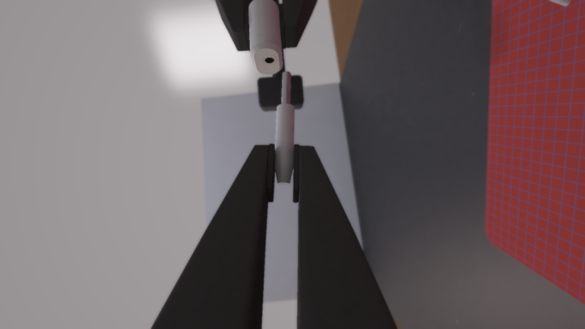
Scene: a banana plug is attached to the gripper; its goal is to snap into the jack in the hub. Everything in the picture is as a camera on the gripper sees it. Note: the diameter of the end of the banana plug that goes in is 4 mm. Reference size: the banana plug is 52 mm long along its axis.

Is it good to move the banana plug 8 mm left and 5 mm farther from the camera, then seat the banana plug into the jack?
Not yet. Tilt the banana plug's tail end 5.3 degrees right and 2.1 degrees farther from the camera, pivoting on its tip. Then make that move, and slide it straight in.
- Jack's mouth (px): (269, 60)
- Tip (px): (286, 72)
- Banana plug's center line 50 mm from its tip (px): (283, 178)
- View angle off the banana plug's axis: 54.6 degrees
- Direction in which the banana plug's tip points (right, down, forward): [0.02, -0.96, 0.27]
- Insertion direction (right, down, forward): [-0.07, -0.97, 0.24]
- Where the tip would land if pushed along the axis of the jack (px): (285, 52)
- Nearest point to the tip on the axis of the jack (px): (270, 79)
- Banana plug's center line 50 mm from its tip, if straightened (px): (294, 179)
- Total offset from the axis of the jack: 9 mm
